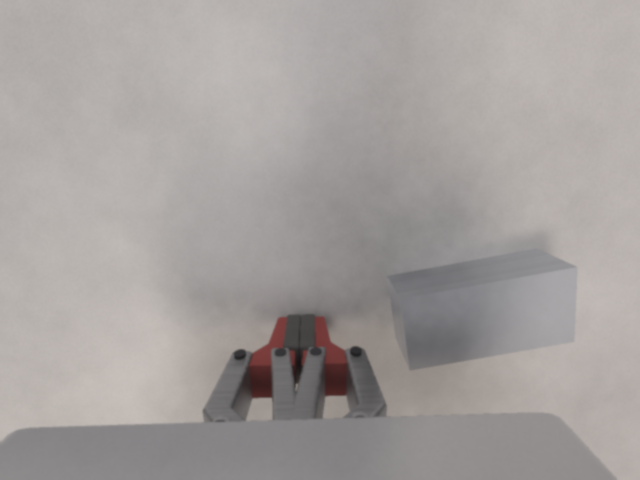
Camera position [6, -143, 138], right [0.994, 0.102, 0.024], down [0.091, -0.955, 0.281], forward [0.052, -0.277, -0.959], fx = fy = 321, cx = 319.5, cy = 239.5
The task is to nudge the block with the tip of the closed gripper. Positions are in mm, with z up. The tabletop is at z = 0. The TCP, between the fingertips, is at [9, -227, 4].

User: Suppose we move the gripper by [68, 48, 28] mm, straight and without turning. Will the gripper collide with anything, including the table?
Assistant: Yes.

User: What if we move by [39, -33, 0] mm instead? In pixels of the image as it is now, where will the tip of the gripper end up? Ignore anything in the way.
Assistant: [371, 392]
